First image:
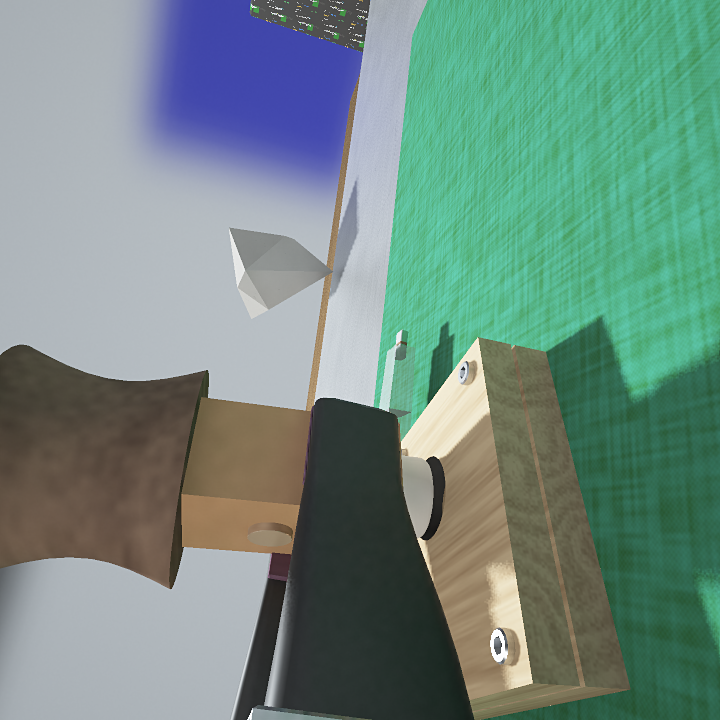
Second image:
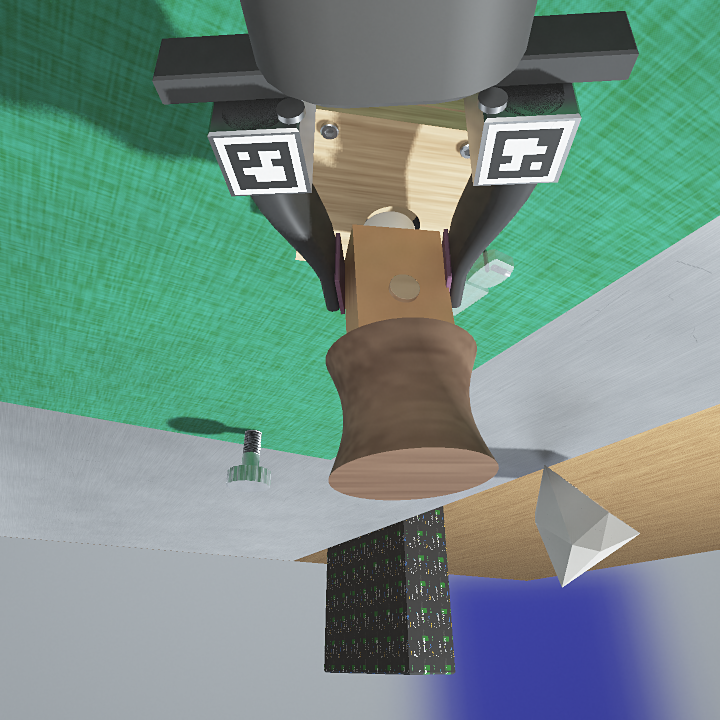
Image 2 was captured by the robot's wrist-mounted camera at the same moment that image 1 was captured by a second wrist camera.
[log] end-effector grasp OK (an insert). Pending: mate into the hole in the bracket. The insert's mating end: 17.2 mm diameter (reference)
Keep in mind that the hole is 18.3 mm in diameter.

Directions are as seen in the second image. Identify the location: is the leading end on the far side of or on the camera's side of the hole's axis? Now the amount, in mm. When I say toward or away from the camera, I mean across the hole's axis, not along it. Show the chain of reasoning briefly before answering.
The second image: leading end at [387, 229], hole at [392, 226]
The first image: leading end at [420, 498], hole at [428, 497]
Let g be the gap along the axis, d the offset away from the second image's camera, and s the offset to the right in the second image
s ≈ -1.5 mm
In the second image it looks 0.9 mm out along the axis: 0.74 g + 0.67 d = 0.9
In the first image it looks 0.4 mm across the axis (down is positive): -0.77 d + 0.64 s = 0.4
Solving: g = 2.8 mm, d = -1.8 mm
So: Camera's side, 1.8 mm

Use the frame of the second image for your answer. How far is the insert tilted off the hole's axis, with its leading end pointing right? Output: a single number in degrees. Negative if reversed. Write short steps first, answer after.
Leading end at [387, 229]
50 mm back along its center line: [401, 365]
If it were straight, that would be at [392, 366]
The difference has a component of 9.4 px right
At about 3.6 px/mm, that's 9.4 / 3.6 = 2.6 mm
Its back end leans asin(2.6 / 50) = 3° that way, so its leading end points left
So: -3

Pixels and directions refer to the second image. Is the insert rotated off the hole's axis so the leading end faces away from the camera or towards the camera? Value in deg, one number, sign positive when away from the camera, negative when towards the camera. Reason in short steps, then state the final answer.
Leading end at [387, 229]
50 mm back along its center line: [401, 365]
If it were straight, that would be at [392, 366]
The difference has a component of 0.3 px towards the camera
At about 1.7 px/mm, that's 0.3 / 1.7 = 0.2 mm
Its back end leans asin(0.2 / 50) = 0° that way
So: 0
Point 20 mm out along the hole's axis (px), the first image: [341, 485]
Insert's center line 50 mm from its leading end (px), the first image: [181, 473]
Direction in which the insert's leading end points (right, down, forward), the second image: [-0.05, -0.87, 0.49]
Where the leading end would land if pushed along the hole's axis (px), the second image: [387, 223]
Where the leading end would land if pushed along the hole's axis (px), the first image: [432, 499]
